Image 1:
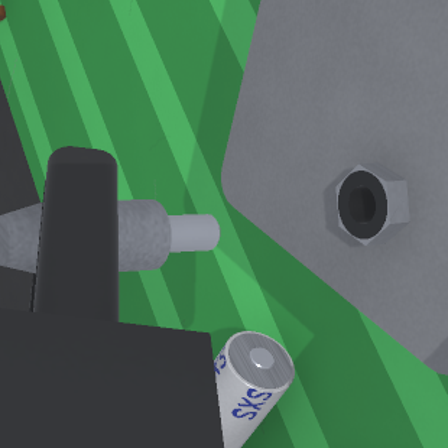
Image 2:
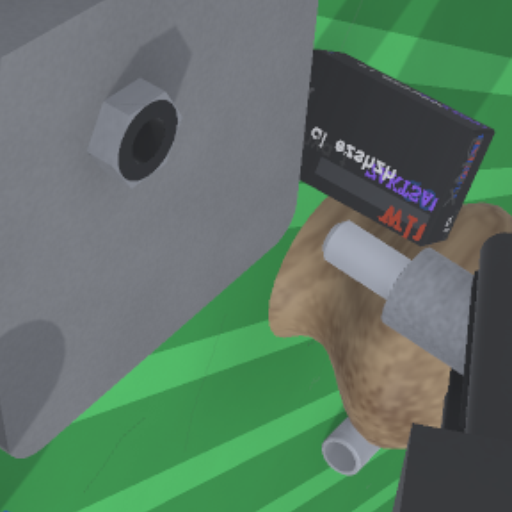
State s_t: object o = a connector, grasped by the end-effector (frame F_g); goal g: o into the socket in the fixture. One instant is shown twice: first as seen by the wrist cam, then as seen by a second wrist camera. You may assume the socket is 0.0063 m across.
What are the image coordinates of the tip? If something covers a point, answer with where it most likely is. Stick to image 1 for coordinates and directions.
[212, 232]
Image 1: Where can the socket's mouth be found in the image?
[362, 205]
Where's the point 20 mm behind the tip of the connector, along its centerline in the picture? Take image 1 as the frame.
[98, 236]
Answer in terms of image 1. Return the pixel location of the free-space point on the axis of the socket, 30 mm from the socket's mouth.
[205, 220]
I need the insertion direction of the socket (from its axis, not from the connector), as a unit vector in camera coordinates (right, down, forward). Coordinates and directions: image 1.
[0.93, -0.09, 0.37]
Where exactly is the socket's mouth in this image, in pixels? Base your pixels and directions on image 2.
[148, 140]
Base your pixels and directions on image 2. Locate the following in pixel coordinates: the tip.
[332, 236]
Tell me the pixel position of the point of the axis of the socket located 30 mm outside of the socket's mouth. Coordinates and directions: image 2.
[343, 250]
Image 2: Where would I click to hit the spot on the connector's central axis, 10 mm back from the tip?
[400, 281]
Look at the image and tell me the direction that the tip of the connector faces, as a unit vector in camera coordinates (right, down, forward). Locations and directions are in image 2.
[-0.82, -0.54, 0.20]
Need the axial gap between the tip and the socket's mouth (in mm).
29
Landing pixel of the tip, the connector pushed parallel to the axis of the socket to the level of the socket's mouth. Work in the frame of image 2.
[144, 131]
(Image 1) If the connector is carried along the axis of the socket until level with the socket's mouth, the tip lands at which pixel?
[361, 216]
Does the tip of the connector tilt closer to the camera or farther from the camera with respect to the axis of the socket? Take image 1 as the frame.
farther
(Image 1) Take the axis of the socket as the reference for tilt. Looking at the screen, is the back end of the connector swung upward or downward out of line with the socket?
upward
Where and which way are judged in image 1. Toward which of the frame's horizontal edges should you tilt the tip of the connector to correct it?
Toward the top edge
